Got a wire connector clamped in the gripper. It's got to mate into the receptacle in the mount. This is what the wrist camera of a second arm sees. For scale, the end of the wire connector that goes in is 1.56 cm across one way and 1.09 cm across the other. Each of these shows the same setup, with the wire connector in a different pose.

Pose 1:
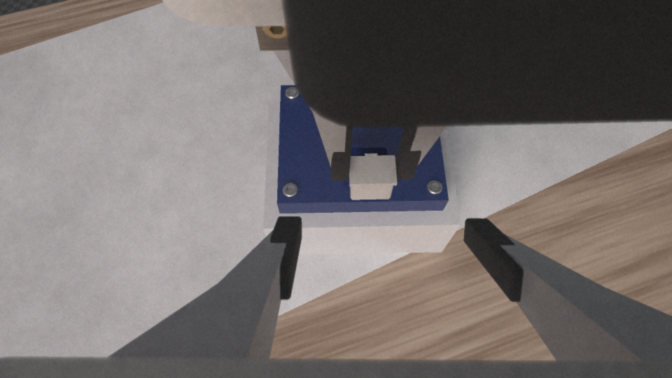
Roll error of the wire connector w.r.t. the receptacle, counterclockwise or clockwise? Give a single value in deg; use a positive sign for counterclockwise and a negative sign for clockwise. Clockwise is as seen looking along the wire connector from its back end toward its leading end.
0
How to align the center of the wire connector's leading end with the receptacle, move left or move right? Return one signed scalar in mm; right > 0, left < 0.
-2
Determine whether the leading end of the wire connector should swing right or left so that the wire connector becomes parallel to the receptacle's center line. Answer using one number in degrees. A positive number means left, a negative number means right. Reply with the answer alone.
0
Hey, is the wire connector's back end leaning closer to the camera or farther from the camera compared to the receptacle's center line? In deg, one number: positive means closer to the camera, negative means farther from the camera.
1
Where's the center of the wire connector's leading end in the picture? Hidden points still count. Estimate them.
[369, 187]

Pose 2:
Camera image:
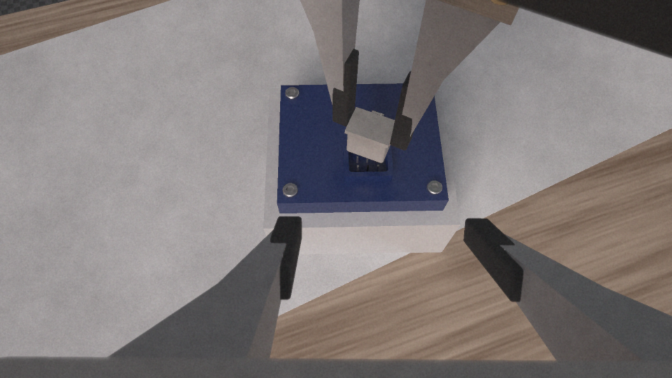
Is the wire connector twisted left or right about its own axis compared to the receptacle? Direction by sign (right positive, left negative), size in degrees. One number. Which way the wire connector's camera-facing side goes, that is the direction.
-24
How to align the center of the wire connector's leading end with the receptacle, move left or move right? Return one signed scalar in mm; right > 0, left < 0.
0
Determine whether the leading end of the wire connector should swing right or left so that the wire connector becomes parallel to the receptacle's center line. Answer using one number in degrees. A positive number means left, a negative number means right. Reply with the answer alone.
0
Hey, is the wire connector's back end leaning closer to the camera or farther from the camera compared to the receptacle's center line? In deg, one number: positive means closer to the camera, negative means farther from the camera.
0
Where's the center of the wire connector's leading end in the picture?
[368, 146]

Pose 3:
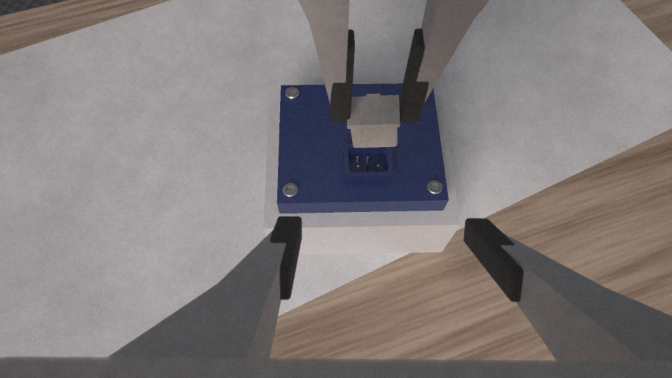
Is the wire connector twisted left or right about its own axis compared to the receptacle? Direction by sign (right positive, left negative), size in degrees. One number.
-3
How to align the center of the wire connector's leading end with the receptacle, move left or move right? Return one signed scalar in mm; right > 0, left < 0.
-1
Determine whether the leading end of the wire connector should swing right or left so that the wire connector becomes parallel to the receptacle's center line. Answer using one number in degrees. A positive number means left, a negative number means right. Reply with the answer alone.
7
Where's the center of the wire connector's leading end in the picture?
[374, 134]
